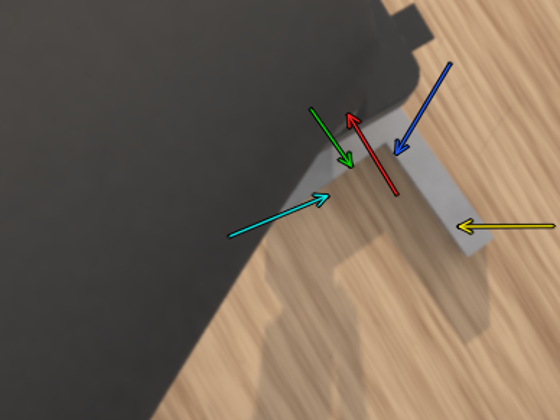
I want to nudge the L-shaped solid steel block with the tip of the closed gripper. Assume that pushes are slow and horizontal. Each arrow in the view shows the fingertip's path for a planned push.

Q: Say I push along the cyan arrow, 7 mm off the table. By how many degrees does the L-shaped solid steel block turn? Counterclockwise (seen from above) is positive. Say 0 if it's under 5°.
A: 0
